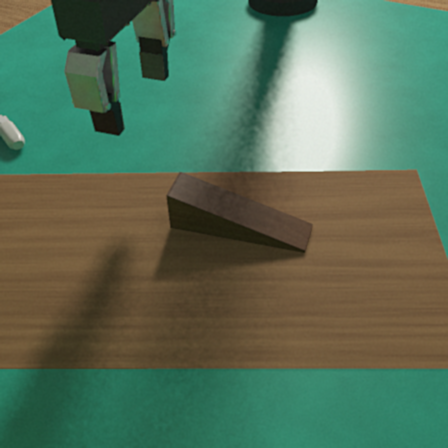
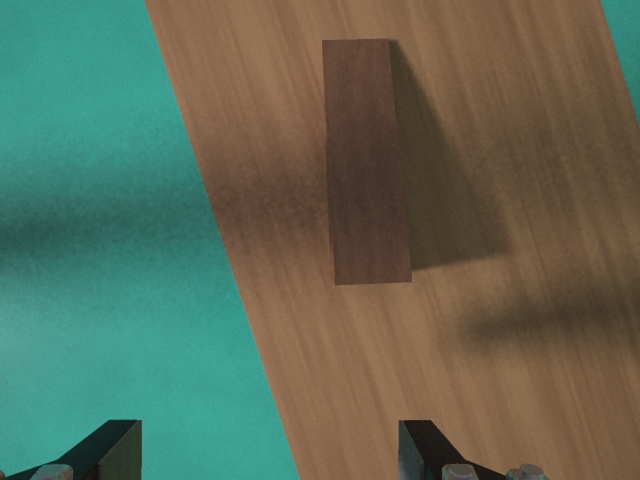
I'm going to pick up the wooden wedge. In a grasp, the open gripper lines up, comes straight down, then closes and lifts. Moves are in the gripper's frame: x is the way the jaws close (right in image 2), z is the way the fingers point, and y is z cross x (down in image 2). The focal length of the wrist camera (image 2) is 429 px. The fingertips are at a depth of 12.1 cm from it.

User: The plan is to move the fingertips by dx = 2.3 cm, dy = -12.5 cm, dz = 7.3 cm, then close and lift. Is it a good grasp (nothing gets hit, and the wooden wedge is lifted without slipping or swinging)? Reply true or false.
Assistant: true

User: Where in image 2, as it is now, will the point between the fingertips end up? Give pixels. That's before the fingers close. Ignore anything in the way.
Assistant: (340, 95)

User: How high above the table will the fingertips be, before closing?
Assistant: 0.4 cm
